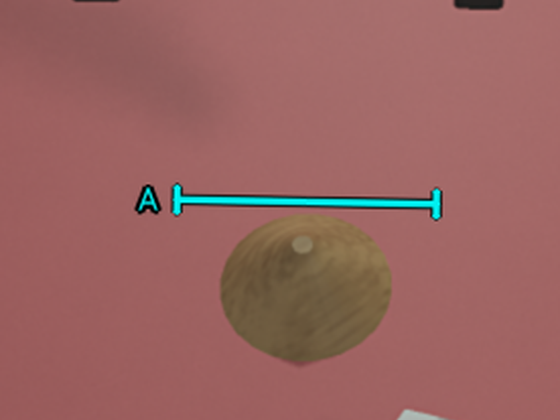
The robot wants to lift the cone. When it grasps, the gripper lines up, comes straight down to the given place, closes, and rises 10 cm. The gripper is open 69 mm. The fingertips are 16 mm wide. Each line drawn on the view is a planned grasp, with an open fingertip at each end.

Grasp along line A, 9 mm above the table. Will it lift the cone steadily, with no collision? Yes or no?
No
